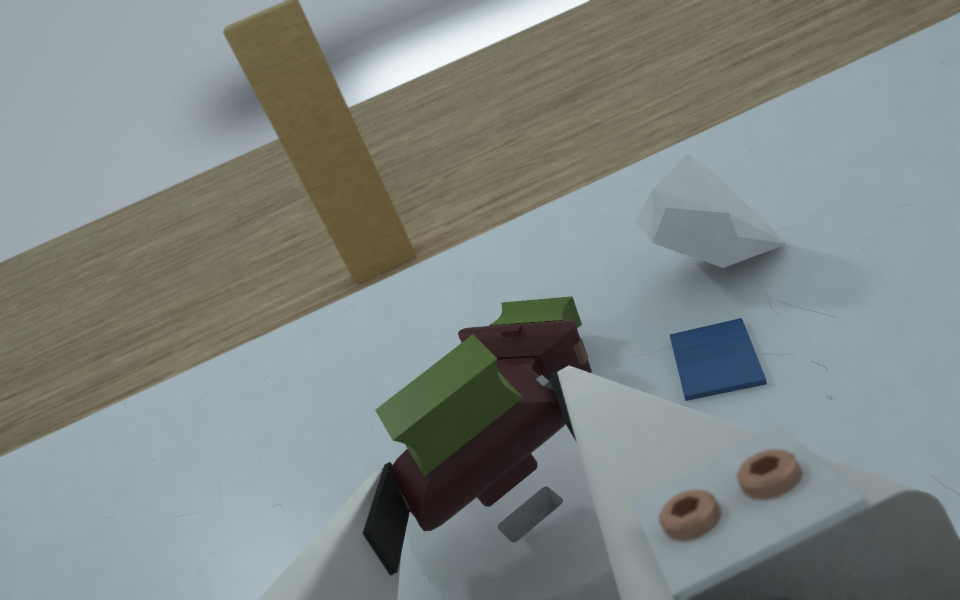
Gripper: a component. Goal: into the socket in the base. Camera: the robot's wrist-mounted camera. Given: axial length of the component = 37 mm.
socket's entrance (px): [530, 513]
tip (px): [506, 478]
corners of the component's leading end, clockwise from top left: [475, 489], [524, 449], [539, 466], [487, 508]
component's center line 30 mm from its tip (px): [450, 405]
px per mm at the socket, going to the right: 3.9
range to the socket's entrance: 19.2 cm
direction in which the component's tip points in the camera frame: [0.46, 0.70, 0.55]
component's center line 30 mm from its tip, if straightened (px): [465, 392]
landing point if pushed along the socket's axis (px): [521, 508]
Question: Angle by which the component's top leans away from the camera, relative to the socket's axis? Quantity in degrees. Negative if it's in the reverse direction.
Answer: -3
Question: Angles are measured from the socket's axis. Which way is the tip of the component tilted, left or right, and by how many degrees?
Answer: Right, 9 degrees
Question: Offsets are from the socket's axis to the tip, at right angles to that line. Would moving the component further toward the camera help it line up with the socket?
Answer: Yes
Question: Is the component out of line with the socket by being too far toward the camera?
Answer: No
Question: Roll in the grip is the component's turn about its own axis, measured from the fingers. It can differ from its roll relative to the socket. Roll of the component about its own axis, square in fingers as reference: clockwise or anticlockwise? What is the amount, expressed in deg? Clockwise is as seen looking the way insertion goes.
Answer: anticlockwise, 15 degrees
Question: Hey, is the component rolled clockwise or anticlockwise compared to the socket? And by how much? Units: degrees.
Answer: clockwise, 9 degrees
